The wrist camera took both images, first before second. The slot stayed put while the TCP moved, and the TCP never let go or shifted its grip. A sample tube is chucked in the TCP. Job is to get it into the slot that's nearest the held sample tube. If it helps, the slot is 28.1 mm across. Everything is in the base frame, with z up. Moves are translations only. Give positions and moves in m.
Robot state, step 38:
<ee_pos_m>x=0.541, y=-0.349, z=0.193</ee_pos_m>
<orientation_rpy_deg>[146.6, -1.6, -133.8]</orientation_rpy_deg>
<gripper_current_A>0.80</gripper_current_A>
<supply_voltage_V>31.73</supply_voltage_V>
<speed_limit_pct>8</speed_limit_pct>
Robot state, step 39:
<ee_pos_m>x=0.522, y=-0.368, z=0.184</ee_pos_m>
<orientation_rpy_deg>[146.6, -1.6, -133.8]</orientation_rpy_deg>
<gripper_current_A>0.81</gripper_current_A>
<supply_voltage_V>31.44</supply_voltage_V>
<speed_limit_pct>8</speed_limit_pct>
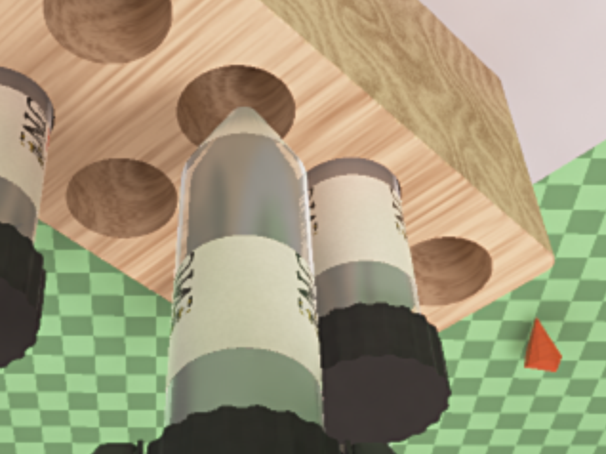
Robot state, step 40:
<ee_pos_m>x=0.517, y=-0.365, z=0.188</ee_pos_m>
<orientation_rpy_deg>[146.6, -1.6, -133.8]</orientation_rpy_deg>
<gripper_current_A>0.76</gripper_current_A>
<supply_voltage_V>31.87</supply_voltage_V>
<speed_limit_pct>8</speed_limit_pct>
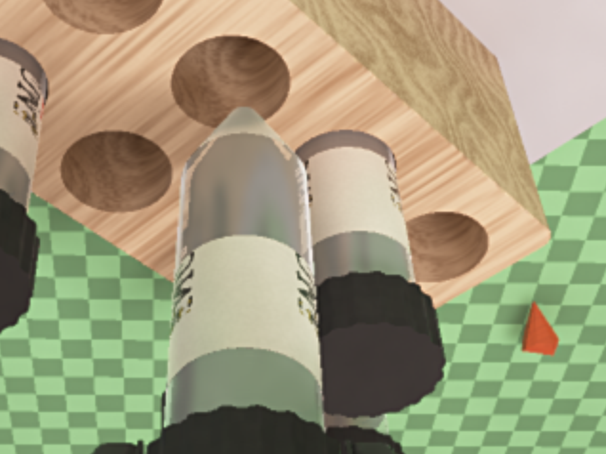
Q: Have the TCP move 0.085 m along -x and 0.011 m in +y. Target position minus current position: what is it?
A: x=-0.085, y=0.011, z=0.000

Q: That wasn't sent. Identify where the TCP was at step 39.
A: x=0.522, y=-0.368, z=0.184
